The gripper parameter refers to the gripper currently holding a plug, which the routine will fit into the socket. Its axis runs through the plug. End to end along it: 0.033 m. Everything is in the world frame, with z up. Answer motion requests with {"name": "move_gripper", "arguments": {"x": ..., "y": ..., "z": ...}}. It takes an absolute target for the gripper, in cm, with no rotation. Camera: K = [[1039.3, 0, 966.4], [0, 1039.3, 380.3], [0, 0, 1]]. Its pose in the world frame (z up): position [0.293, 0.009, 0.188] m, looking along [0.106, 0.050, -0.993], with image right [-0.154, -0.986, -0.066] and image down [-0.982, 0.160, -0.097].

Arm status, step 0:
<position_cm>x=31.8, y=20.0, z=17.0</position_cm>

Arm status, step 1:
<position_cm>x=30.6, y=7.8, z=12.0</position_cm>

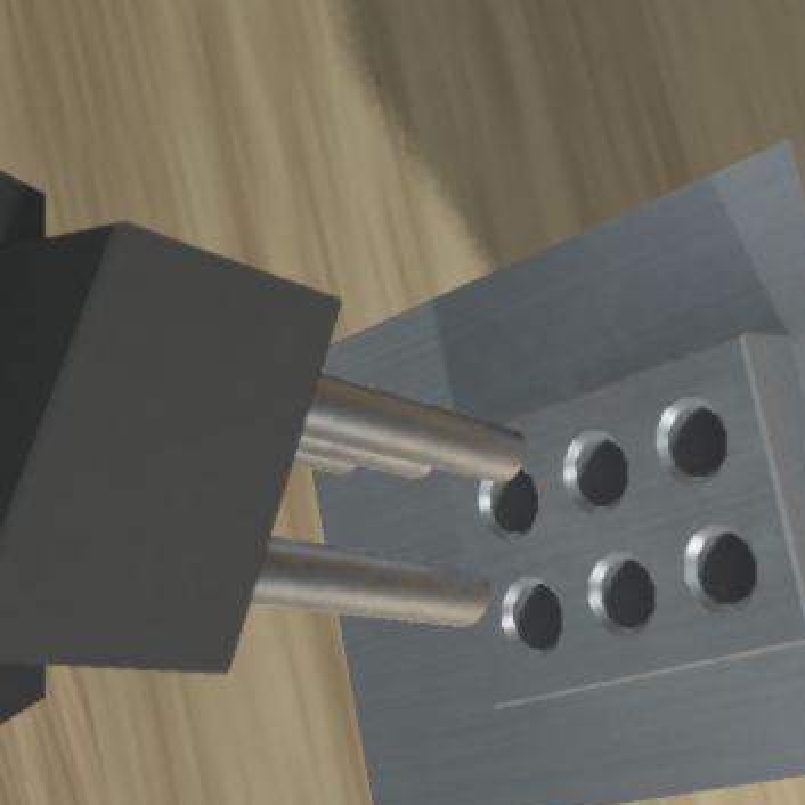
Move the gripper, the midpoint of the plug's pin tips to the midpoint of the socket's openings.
{"name": "move_gripper", "arguments": {"x": 30.2, "y": 6.3, "z": 11.3}}
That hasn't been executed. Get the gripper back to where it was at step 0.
{"name": "move_gripper", "arguments": {"x": 31.8, "y": 20.0, "z": 17.0}}
